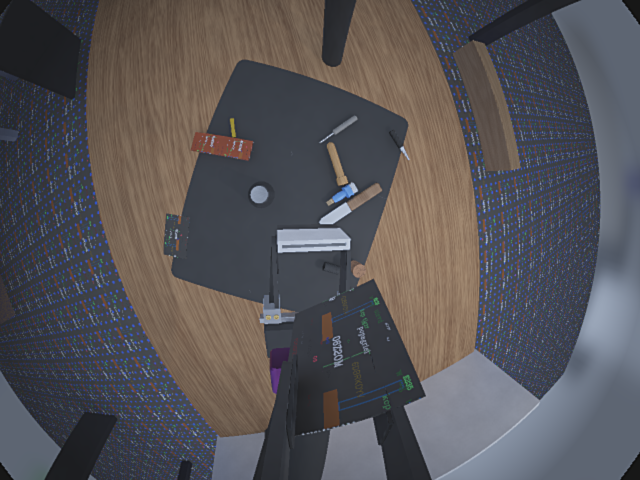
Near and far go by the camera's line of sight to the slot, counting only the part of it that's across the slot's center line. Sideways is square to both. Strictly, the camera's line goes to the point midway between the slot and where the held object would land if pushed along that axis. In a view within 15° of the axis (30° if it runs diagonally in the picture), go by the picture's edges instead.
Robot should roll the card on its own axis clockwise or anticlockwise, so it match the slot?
clockwise

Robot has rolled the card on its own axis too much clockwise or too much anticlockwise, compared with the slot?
anticlockwise

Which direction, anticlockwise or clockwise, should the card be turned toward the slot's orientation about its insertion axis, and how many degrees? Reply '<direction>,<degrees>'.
clockwise,29

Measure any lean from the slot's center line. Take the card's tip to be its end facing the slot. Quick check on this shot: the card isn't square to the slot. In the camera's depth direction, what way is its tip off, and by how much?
Away from the camera, 5°

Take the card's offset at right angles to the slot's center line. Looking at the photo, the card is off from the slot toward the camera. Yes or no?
No

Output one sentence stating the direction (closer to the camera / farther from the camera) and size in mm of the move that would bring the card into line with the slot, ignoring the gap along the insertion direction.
Move it 9 mm closer to the camera.

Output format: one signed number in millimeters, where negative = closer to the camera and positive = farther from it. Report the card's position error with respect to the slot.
9

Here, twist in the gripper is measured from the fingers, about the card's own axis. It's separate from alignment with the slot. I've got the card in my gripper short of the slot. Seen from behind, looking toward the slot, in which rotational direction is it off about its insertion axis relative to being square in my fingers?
Counter-clockwise

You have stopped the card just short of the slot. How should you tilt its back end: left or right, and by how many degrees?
Right, 9°
